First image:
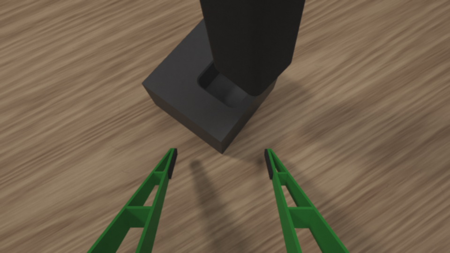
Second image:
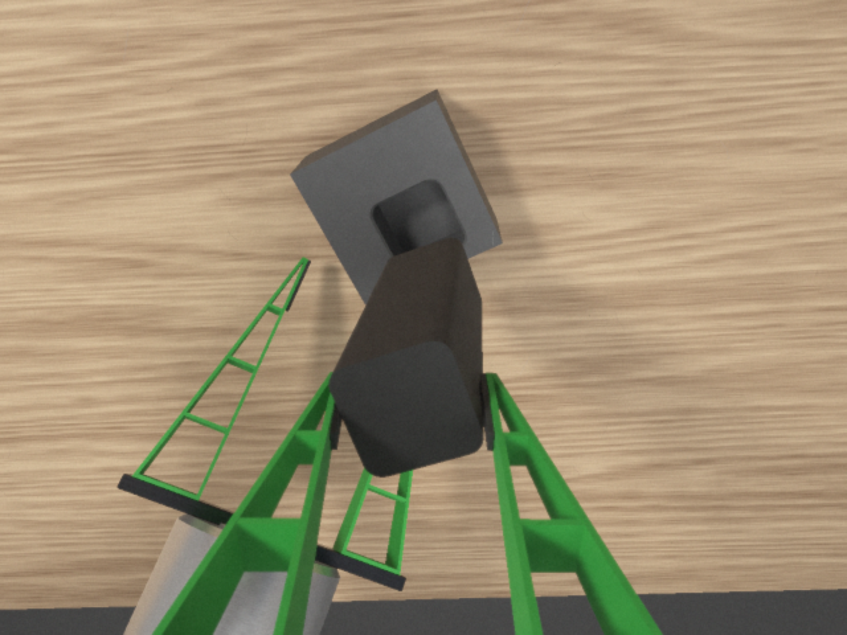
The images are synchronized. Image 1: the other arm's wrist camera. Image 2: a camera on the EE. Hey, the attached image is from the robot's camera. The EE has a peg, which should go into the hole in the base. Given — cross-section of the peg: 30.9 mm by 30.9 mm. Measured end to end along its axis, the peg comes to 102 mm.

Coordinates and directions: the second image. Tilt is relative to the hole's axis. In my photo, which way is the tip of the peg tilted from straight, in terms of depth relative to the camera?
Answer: Away from the camera

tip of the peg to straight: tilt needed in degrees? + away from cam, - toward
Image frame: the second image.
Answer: -5.4°

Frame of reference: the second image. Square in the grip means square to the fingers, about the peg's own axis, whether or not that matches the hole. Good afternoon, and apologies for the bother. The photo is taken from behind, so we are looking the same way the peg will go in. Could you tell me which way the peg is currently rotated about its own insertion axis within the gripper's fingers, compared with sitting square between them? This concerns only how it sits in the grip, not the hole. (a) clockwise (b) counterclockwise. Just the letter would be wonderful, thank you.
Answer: b

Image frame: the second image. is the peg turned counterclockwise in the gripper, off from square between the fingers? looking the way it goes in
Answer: yes

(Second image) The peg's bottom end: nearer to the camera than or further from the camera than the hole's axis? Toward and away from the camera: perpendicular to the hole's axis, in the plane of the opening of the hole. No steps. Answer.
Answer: Further

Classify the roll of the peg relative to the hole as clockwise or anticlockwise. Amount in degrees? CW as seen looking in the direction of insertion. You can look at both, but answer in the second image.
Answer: 6.0° clockwise

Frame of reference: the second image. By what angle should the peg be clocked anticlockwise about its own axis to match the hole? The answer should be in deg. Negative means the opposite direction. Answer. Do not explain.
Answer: 6.0

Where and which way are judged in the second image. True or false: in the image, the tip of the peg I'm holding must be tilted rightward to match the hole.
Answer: False
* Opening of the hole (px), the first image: (229, 77)
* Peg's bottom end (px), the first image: (252, 62)
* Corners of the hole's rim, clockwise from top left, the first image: (225, 48), (263, 73), (234, 109), (195, 81)
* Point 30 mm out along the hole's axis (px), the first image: (230, 50)
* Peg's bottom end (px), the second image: (434, 284)
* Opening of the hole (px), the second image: (418, 227)
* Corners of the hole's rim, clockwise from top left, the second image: (367, 210), (436, 177), (468, 243), (402, 273)
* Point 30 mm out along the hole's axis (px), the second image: (416, 251)
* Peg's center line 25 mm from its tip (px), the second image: (429, 306)
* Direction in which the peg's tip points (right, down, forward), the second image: [0.08, -0.34, 0.94]
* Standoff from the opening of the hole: 31.5 mm
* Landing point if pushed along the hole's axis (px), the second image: (434, 255)
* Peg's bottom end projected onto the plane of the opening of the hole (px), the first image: (248, 89)
